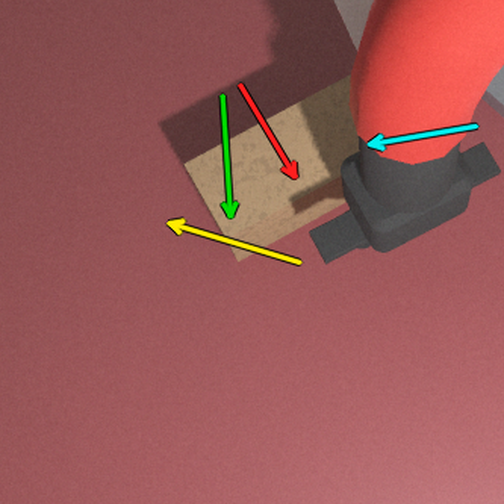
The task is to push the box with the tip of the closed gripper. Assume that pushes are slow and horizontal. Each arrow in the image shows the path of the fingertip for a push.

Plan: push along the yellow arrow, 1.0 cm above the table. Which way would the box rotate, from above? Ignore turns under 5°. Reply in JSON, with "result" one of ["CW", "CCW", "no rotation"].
{"result": "CW"}
